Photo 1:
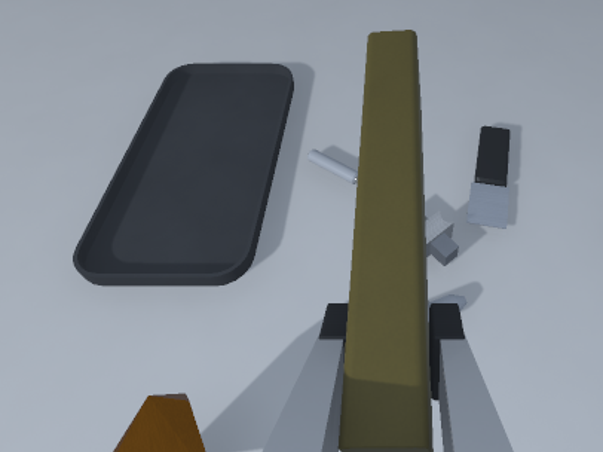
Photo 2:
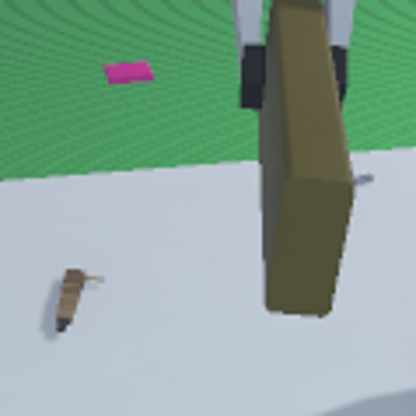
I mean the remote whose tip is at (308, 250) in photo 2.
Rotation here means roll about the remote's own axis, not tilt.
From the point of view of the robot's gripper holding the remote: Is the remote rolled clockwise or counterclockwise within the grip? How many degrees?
counterclockwise, 4.3°
